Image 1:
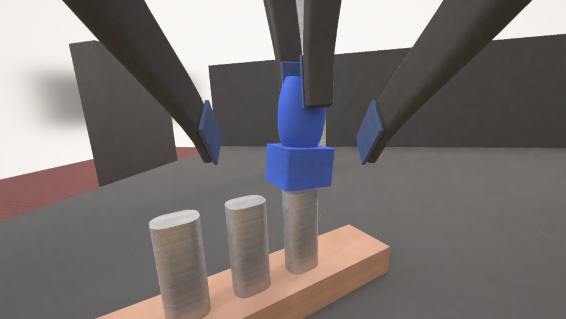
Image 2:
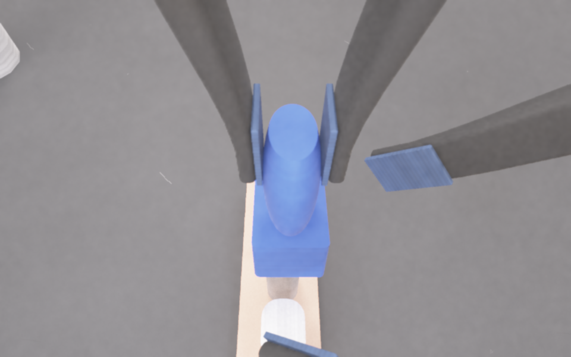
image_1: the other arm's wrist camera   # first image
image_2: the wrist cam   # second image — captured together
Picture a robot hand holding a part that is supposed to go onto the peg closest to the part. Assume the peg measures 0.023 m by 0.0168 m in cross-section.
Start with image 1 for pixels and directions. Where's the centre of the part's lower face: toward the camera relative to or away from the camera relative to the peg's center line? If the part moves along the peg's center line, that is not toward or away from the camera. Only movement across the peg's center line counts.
toward

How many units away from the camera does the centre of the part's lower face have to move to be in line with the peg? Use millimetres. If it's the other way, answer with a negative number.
3.6

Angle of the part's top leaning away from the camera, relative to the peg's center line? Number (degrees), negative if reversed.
3

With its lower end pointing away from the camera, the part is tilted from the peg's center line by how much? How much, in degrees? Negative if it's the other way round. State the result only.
-3

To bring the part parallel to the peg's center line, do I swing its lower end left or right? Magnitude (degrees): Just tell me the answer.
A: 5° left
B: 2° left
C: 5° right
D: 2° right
C

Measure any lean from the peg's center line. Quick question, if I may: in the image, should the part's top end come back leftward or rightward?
It should come back 5° leftward.

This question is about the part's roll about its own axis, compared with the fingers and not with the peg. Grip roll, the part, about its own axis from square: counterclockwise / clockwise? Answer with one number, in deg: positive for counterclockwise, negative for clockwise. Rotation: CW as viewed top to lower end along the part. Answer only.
0

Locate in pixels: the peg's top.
(299, 188)

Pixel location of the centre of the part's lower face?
(297, 182)

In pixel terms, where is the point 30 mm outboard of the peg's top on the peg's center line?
(298, 142)

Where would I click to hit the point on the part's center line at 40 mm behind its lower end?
(302, 118)

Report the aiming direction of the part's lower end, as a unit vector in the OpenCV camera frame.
[-0.06, 0.98, 0.17]

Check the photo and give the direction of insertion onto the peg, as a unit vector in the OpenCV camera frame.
[0.04, 0.97, 0.22]

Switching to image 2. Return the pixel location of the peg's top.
(283, 238)

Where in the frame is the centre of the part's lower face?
(288, 240)

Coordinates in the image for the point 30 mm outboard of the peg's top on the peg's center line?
(283, 204)

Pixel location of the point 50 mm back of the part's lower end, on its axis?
(291, 159)

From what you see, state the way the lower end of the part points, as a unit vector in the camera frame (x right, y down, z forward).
[-0.01, 0.64, 0.77]

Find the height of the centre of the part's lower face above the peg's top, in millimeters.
5.2 mm

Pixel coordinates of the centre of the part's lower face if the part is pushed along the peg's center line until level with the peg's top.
(288, 245)

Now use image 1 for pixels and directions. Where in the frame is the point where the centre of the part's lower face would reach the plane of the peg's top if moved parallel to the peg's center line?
(297, 190)
